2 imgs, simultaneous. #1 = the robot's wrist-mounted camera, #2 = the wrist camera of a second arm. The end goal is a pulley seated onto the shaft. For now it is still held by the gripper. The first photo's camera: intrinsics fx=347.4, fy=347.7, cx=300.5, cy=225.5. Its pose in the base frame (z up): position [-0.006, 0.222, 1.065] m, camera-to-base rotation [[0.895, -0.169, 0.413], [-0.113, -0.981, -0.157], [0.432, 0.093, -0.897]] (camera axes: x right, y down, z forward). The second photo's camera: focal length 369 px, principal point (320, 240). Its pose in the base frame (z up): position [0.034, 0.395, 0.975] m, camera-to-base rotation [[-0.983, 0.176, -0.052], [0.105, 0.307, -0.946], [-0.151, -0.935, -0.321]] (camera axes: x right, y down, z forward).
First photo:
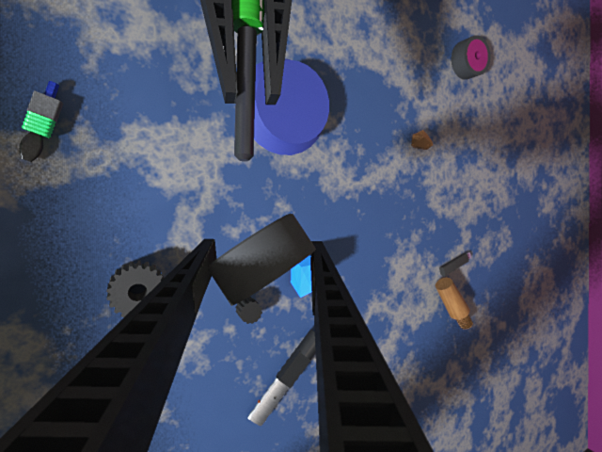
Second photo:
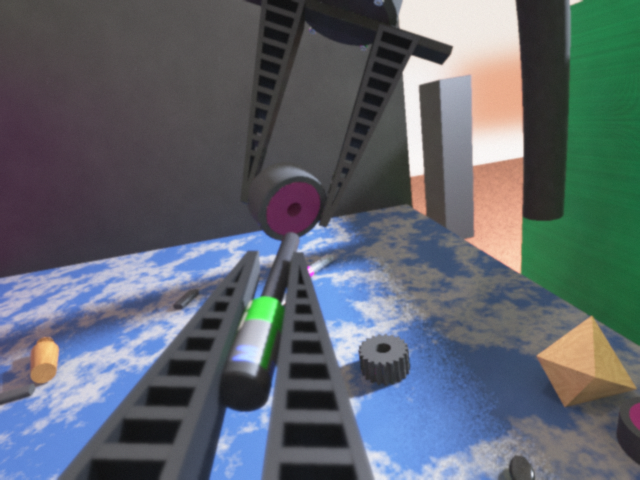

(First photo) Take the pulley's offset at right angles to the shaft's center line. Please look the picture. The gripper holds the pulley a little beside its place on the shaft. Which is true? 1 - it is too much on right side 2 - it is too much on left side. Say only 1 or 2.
1

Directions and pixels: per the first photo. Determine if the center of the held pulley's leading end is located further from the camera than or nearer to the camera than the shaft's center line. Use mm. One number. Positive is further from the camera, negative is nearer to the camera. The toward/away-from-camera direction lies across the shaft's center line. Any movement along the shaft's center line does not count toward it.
-0.6

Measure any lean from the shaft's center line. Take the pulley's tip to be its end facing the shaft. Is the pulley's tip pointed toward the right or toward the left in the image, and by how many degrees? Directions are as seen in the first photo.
Toward the left, 34°

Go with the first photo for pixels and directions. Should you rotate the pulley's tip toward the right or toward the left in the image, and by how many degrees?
Toward the right, 34°
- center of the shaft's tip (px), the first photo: (243, 160)
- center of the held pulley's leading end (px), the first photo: (250, 239)
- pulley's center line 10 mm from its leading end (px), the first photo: (263, 260)
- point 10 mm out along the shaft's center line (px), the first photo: (243, 184)
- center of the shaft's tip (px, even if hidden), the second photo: (291, 238)
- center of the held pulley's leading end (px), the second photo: (294, 209)
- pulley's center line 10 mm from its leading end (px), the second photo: (286, 201)
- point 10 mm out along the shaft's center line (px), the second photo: (294, 229)
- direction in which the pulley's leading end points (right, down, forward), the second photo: [0.48, 0.52, -0.71]
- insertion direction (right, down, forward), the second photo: [-0.08, 0.45, -0.89]
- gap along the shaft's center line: 33.1 mm
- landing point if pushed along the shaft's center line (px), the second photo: (284, 236)
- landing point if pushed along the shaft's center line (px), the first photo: (252, 160)
